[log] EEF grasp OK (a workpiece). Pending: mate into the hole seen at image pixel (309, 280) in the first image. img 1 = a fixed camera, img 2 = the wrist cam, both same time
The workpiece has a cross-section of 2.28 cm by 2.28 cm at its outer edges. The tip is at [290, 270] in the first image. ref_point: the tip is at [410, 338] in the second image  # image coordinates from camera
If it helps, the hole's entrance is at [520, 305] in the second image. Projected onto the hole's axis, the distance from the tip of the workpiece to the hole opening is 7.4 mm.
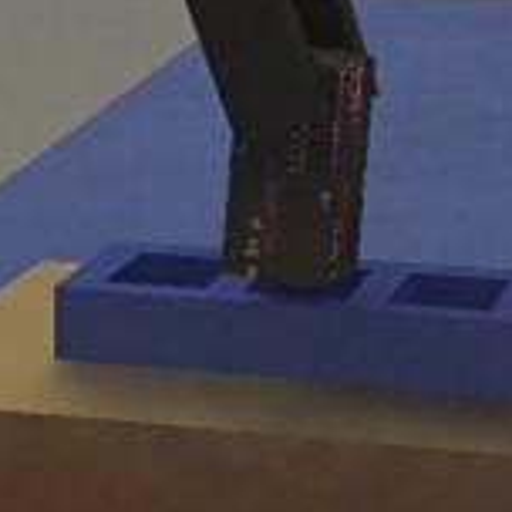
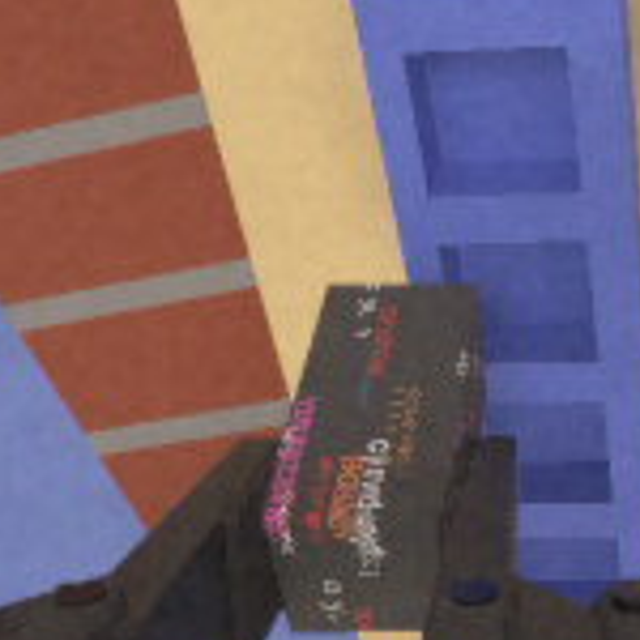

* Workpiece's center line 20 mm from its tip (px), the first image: [297, 180]
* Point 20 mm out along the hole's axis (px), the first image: [309, 194]
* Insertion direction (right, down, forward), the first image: [-0.02, 0.99, 0.17]
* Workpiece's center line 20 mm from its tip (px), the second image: [393, 427]
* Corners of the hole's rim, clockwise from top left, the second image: [437, 245], [586, 240], [599, 361], [459, 364]
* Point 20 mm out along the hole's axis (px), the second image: [503, 382]
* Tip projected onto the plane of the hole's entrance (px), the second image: [419, 311]
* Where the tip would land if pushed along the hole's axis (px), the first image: [290, 303]
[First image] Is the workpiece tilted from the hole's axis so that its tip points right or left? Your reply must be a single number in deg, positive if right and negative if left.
-4.7
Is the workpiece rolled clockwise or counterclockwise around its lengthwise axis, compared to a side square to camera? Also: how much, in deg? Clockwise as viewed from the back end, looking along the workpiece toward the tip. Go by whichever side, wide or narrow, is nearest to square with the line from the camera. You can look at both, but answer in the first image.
20.6 degrees clockwise
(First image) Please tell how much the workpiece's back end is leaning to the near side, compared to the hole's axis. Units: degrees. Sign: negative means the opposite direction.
-2.7
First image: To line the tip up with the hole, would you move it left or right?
Right
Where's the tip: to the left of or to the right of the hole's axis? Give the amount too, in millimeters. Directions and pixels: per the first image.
4 mm left
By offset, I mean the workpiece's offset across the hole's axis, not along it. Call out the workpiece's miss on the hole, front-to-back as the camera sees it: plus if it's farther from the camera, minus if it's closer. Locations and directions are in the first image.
-16 mm
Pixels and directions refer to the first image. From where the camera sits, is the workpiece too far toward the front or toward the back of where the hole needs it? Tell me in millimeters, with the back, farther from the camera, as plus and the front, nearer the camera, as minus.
-16 mm
